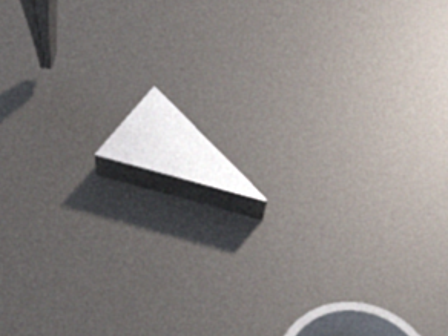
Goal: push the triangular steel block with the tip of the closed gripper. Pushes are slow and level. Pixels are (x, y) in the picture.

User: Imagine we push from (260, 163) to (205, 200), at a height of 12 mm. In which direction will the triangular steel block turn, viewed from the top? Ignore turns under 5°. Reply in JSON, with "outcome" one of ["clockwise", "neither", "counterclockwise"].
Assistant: {"outcome": "clockwise"}
